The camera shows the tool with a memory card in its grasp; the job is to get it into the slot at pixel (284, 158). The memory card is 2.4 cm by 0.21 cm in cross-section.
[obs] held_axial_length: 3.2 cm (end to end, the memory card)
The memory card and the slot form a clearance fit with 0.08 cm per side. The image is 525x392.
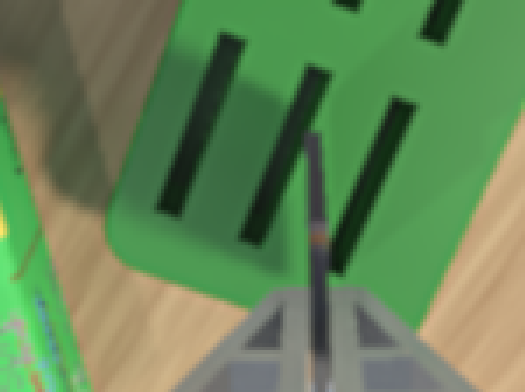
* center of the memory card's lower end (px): (315, 222)
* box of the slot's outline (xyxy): [236, 61, 335, 249]
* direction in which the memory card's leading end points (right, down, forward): [0.01, -0.40, 0.92]
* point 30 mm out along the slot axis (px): (282, 246)
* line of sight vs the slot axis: 18 deg
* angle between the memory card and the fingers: 4 deg
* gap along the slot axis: 6.2 mm
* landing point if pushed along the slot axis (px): (314, 205)
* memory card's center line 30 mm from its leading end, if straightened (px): (318, 323)
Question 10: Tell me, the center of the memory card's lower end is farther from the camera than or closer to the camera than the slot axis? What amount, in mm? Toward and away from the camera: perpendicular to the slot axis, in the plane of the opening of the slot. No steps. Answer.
farther, 6.4 mm
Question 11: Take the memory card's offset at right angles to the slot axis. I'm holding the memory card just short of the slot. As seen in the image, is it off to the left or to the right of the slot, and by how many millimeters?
To the right, 3.9 mm
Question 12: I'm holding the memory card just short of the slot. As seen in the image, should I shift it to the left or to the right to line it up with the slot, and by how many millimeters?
To the left, 3.9 mm
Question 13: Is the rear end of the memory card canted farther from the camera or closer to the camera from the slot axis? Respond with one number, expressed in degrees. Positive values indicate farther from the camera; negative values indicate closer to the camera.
-1
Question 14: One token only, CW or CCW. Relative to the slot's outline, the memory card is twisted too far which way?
CCW
